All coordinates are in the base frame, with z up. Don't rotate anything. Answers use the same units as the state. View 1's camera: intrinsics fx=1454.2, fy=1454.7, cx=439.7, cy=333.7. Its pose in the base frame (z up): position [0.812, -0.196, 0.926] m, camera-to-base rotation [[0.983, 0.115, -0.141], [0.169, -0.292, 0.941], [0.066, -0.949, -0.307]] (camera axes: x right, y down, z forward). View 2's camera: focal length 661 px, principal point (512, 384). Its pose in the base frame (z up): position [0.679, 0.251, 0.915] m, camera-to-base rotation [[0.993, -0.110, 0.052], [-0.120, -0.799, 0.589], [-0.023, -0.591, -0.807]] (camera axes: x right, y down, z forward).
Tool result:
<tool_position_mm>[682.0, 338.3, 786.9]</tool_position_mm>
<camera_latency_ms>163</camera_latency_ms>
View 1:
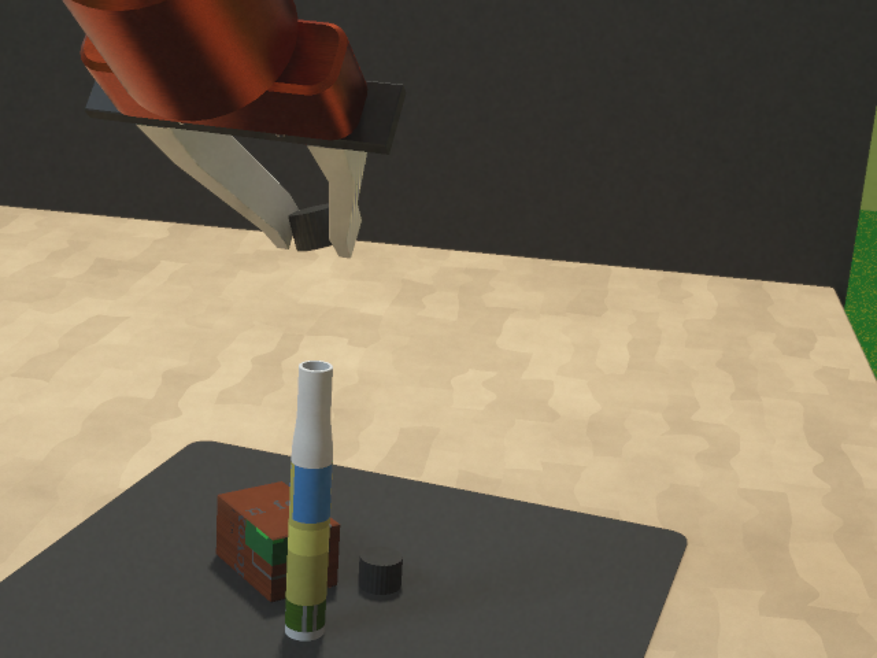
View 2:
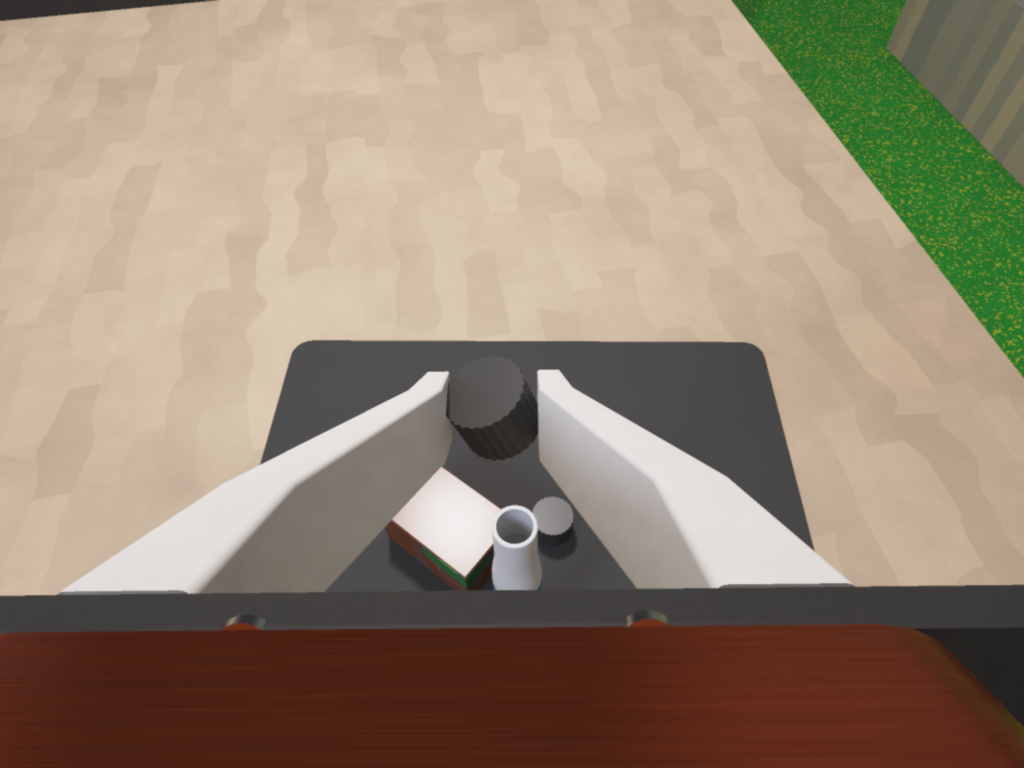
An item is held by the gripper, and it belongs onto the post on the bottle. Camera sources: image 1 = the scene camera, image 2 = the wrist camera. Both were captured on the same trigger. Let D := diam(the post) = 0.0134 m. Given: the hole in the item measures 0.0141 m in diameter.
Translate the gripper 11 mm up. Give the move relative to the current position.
[0.0, 0.0, 11.0]

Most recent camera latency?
163 ms
